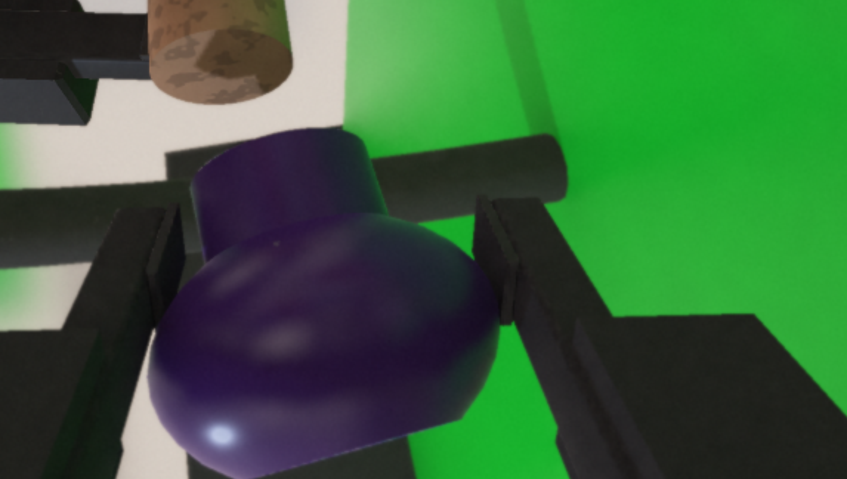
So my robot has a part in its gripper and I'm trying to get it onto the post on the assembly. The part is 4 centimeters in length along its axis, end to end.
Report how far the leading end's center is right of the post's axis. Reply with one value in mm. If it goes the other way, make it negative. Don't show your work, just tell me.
6.8
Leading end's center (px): (279, 171)
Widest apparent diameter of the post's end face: 144 px
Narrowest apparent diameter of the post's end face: 75 px
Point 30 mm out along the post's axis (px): (240, 272)
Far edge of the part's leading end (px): (280, 202)
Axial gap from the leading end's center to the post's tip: 12.3 mm
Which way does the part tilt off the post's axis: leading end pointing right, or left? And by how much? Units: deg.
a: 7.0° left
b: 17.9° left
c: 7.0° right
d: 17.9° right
a
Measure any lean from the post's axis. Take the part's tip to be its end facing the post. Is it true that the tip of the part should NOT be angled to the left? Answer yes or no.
yes
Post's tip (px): (222, 70)
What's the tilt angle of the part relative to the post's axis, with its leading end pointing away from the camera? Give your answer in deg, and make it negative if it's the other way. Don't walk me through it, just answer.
0.7
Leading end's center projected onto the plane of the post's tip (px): (270, 100)
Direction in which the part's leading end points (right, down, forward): [-0.25, -0.87, 0.43]
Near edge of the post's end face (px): (215, 29)
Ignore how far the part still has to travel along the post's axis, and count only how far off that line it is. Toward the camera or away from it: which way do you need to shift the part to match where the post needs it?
Toward
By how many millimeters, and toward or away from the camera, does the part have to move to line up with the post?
10.7 mm toward the camera.
